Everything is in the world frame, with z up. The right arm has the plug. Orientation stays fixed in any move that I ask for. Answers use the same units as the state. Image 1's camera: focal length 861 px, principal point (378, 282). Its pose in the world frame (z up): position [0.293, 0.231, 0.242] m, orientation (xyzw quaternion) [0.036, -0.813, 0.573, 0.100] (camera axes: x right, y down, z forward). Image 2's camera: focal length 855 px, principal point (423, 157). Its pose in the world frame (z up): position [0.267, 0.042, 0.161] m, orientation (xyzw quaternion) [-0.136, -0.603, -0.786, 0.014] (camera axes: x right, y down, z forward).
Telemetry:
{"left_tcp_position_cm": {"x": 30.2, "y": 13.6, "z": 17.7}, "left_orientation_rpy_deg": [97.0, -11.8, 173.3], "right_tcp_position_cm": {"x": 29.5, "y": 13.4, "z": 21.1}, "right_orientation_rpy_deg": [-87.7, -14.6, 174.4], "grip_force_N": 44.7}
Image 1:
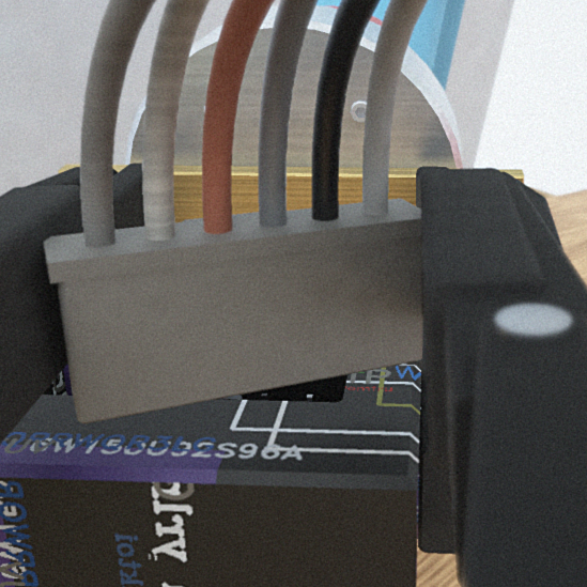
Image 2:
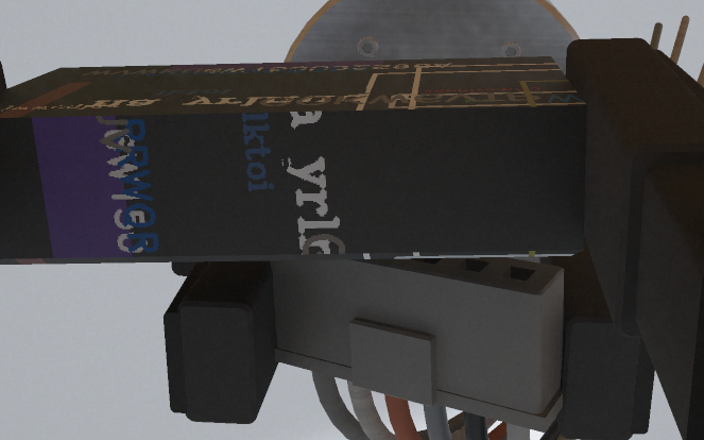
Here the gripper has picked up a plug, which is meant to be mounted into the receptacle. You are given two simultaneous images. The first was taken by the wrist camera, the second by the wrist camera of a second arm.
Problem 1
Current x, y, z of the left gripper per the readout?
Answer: {"x": 30.2, "y": 13.6, "z": 17.7}
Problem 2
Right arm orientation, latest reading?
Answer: [-87.7, -14.6, 174.4]
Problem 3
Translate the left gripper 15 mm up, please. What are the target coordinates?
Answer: {"x": 30.2, "y": 13.6, "z": 19.2}
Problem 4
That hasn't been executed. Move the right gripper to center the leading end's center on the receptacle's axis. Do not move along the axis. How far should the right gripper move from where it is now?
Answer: {"x": 0.9, "y": -1.4, "z": -0.2}
